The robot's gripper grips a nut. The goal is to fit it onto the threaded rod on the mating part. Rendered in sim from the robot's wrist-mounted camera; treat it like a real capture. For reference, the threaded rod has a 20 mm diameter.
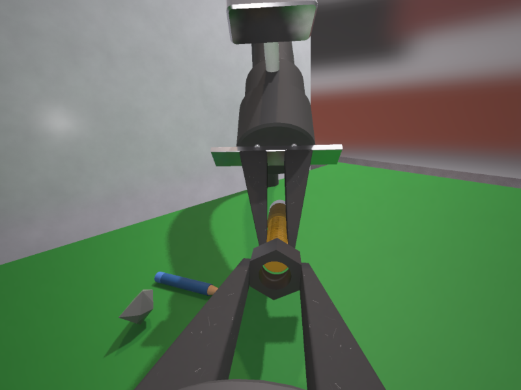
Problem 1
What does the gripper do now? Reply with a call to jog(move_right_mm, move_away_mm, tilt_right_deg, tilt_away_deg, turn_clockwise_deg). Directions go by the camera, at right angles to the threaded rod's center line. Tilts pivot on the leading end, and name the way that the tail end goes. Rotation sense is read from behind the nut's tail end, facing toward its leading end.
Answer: jog(0.0, 0.0, 0, 0, 0)
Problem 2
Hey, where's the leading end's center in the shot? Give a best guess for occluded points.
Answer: x=276, y=261
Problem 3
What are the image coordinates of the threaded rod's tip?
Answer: x=276, y=261
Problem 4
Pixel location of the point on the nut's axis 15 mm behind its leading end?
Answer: x=275, y=274
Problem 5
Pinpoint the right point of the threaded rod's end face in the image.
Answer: x=288, y=262
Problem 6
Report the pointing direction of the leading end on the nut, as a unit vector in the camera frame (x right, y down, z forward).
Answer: [0.09, -0.28, 0.96]
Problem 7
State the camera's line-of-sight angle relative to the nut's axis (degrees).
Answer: 31.3°
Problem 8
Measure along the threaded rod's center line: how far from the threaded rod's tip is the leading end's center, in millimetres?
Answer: 1 mm
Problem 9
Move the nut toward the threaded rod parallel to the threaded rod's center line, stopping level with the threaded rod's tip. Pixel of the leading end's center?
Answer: x=276, y=261
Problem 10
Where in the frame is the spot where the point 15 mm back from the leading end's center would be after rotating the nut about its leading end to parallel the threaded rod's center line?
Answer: x=275, y=274
